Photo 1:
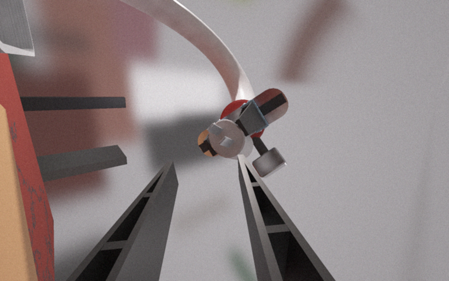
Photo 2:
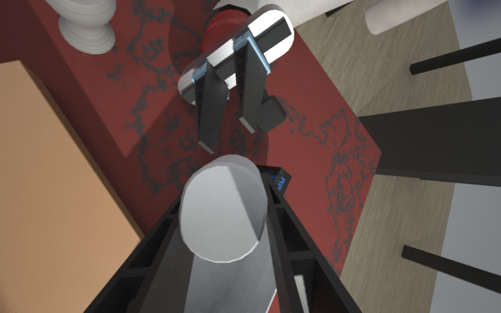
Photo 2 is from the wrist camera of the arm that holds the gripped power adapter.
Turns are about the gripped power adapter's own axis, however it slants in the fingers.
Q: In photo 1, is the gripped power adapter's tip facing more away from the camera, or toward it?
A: Toward
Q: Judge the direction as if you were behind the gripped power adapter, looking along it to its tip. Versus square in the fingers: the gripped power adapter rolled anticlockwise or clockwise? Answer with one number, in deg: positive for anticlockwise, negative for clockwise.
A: -15
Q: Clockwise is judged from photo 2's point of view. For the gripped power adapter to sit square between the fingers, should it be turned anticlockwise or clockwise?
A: Anticlockwise
